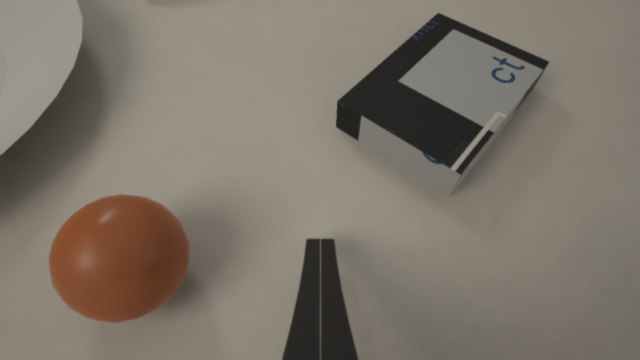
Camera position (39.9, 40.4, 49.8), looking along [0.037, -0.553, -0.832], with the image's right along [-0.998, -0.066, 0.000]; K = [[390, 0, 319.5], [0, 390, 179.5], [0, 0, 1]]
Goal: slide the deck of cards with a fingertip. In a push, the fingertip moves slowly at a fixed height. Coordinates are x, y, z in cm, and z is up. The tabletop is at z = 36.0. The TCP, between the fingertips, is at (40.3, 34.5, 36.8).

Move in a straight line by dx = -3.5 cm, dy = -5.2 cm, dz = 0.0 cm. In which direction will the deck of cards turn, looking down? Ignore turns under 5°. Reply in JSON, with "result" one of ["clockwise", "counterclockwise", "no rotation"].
{"result": "no rotation"}
